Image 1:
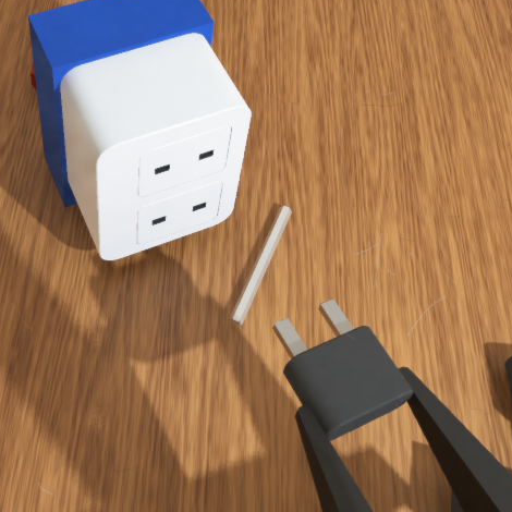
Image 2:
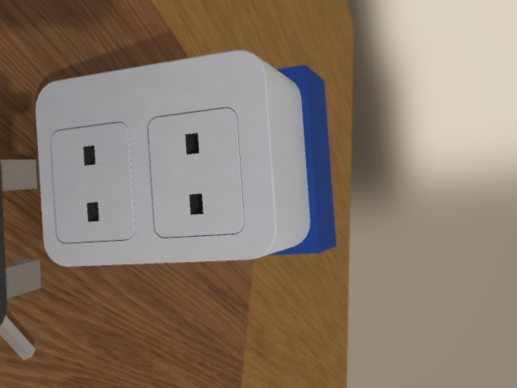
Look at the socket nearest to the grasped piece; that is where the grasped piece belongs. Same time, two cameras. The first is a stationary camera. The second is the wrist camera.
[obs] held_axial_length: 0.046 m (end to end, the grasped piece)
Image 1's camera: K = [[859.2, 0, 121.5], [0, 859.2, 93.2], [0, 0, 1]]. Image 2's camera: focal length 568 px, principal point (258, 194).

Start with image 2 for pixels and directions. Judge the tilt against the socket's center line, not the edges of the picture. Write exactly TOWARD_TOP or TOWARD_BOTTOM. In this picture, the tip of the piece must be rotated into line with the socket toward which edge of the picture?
TOWARD_BOTTOM
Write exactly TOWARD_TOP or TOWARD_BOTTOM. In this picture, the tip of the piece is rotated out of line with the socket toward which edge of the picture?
TOWARD_TOP
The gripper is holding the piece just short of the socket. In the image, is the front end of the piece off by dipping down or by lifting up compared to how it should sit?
up
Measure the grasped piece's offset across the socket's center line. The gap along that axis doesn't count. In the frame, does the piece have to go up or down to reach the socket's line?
It has to go up in the frame.
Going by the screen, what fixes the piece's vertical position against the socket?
Bring it higher
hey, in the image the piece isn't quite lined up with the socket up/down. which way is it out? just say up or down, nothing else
down
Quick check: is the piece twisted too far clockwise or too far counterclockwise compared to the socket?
clockwise
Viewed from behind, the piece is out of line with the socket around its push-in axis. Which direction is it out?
Clockwise
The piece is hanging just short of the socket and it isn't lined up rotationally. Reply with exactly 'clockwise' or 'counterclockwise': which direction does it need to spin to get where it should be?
counterclockwise
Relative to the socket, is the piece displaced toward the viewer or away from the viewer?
Toward the viewer
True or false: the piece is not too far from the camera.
True
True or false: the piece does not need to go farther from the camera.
False
